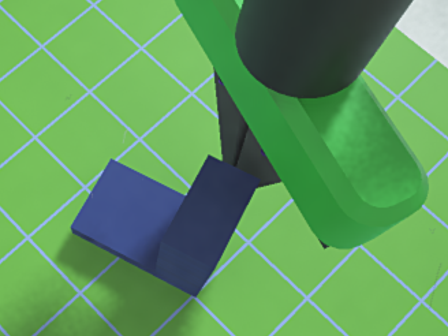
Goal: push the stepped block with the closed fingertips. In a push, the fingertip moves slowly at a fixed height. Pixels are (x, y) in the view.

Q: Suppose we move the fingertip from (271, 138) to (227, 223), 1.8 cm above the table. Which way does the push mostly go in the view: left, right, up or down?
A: down

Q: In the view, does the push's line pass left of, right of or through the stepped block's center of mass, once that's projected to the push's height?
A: Right of it

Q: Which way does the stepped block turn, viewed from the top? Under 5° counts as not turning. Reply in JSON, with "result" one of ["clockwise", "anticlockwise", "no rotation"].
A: {"result": "clockwise"}
